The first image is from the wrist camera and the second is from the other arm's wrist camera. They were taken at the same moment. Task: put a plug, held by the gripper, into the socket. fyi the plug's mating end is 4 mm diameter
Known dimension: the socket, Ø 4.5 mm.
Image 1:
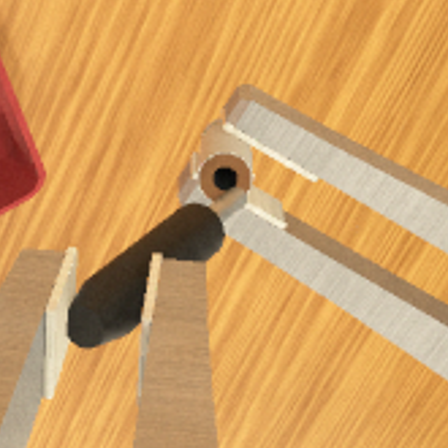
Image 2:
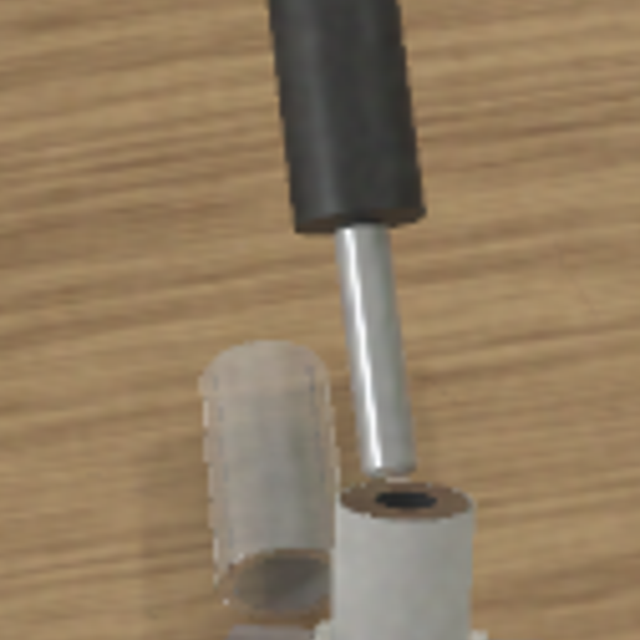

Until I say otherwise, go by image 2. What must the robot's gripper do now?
Swing the plug's back end 9 degrees right and 19 degrees towards the camera, pivoting on its tip. Shift the plug 1.1 mm right and 3.1 mm away from the camera. Then slide it straight in.
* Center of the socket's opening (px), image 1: [225, 178]
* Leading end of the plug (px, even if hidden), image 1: [238, 196]
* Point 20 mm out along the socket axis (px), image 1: [224, 218]
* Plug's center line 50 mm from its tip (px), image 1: [105, 308]
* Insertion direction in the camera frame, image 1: [0.07, -0.25, 0.96]
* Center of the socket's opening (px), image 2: [405, 500]
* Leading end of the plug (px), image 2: [391, 476]
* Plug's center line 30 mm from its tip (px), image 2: [340, 57]
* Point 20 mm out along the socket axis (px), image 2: [417, 222]
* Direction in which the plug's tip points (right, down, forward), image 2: [0.13, 0.98, -0.13]
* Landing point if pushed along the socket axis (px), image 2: [389, 513]
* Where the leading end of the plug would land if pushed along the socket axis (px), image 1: [238, 191]
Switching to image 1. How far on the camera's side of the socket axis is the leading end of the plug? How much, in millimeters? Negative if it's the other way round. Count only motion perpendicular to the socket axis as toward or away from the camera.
-2.4
